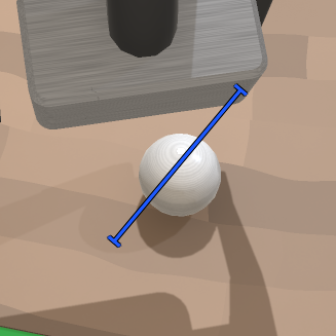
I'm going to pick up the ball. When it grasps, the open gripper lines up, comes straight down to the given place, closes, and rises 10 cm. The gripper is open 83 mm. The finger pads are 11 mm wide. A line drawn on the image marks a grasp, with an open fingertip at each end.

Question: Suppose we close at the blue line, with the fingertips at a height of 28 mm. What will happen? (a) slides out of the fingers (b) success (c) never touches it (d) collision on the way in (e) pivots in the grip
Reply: a
